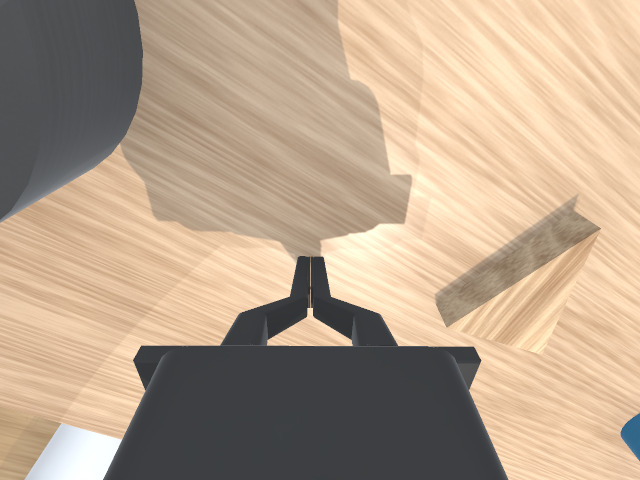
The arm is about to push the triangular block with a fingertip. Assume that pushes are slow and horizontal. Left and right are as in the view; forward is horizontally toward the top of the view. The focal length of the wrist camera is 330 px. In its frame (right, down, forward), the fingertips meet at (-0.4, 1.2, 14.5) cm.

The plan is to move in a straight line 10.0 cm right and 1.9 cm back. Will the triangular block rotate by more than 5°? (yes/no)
yes

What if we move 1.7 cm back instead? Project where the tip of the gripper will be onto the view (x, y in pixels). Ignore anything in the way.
(311, 297)
